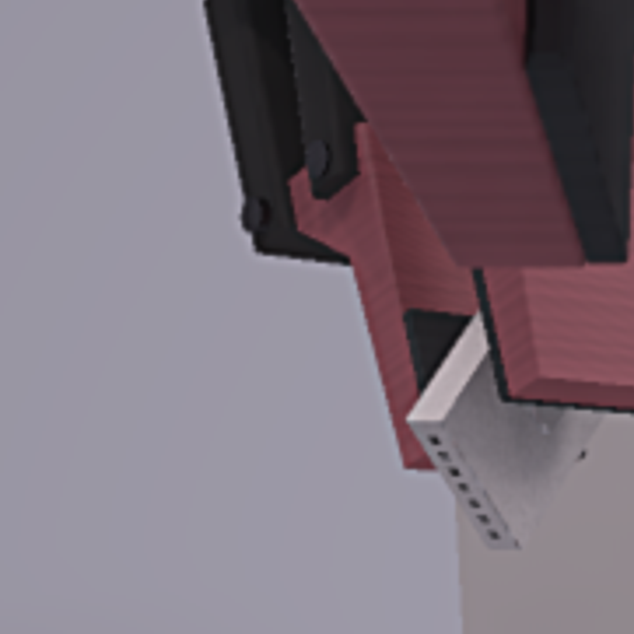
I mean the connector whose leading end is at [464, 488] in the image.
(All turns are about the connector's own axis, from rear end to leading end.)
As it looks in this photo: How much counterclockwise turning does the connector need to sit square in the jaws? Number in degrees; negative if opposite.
26
